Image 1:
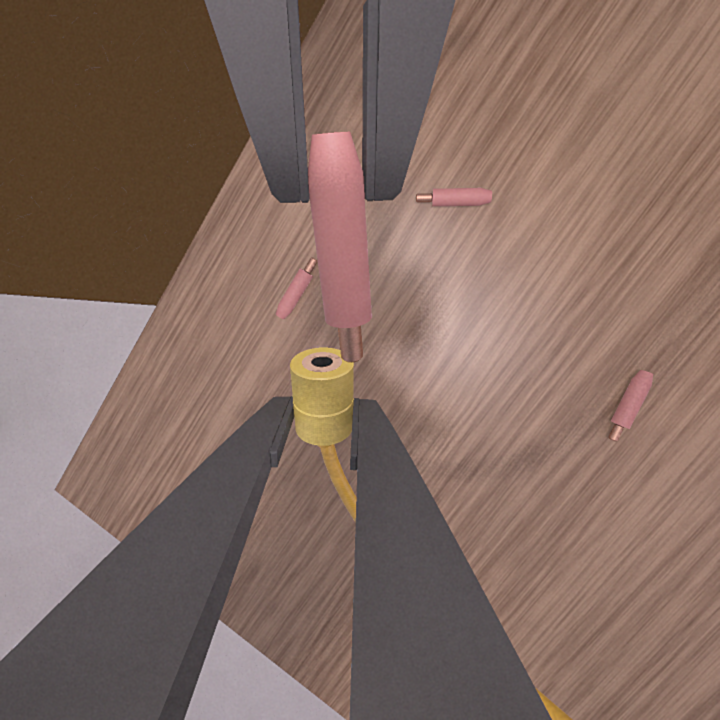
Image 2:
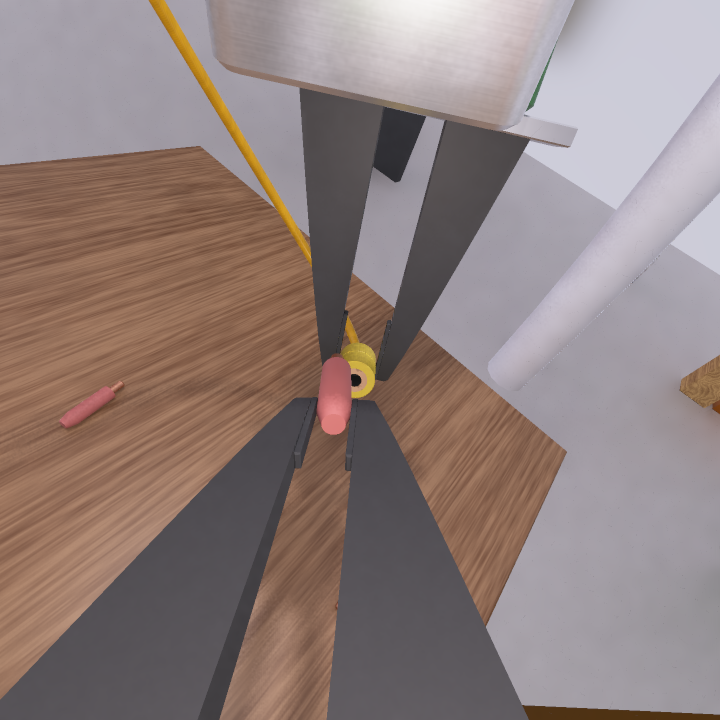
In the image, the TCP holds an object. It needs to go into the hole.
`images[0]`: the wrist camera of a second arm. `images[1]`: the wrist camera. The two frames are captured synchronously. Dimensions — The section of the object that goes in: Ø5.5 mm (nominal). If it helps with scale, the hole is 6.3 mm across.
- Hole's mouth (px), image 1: (322,361)
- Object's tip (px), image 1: (352,358)
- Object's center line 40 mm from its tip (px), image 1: (335,181)
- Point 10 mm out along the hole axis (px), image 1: (320,329)
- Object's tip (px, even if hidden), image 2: (337,358)
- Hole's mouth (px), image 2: (354,380)
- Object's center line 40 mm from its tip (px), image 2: (334,409)
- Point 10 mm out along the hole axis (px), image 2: (352,390)
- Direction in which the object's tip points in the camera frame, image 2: [-0.03, -0.40, 0.92]
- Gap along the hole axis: 7.9 mm
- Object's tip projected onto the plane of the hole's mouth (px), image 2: (339,351)
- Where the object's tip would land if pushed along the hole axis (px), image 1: (352,385)
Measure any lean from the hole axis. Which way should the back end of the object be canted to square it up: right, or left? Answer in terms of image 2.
It should be canted left.
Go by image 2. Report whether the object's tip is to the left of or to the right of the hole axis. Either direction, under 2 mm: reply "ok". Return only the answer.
Left
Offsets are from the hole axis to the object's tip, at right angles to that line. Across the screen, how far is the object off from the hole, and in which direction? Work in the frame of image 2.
9.0 mm to the left
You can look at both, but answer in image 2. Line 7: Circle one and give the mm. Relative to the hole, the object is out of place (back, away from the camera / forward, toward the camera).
Forward, toward the camera, 11.7 mm
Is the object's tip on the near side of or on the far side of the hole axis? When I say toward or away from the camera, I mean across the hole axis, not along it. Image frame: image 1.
Near side
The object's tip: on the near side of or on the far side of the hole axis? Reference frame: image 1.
Near side
